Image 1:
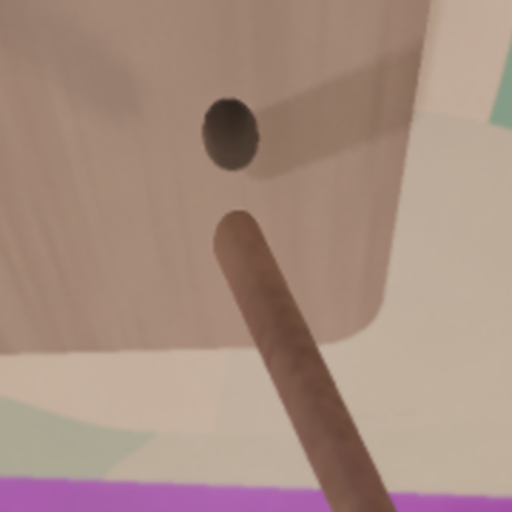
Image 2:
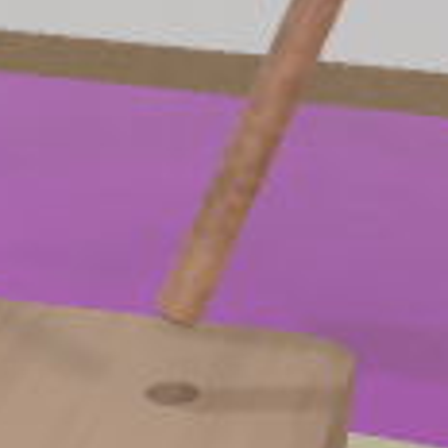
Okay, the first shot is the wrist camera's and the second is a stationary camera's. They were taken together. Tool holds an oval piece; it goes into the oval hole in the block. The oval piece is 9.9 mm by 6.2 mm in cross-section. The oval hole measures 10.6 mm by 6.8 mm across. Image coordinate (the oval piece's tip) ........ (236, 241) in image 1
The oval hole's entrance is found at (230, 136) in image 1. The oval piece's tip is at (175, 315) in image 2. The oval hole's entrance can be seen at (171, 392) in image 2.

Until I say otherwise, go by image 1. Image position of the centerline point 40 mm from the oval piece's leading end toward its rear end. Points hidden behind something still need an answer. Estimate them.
(361, 507)
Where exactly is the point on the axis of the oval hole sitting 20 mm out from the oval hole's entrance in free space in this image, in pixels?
(233, 278)
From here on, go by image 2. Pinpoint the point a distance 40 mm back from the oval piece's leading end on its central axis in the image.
(303, 31)
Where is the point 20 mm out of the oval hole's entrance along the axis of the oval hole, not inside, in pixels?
(182, 247)
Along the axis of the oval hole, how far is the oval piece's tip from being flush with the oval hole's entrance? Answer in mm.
11.8 mm
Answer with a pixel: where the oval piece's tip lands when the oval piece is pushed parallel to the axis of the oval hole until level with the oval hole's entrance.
(169, 401)
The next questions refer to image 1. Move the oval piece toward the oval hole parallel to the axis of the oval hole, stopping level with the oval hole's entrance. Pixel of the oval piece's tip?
(235, 161)
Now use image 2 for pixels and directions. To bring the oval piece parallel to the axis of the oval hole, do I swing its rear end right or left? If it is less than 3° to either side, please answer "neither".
Left
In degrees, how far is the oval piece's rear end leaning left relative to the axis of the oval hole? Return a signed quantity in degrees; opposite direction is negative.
-20
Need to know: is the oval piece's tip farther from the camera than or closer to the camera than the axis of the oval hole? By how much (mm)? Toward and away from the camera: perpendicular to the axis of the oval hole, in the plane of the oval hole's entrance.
Closer, 3.7 mm
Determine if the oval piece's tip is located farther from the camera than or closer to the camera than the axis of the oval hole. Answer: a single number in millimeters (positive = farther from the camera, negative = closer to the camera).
-3.7
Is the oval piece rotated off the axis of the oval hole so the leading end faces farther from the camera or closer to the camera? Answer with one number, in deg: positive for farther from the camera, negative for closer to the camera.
-3
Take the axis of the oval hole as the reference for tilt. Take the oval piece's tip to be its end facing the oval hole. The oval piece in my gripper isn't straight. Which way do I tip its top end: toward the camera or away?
Toward the camera.
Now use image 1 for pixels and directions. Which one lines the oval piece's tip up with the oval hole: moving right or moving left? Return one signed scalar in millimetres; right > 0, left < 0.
-0.5
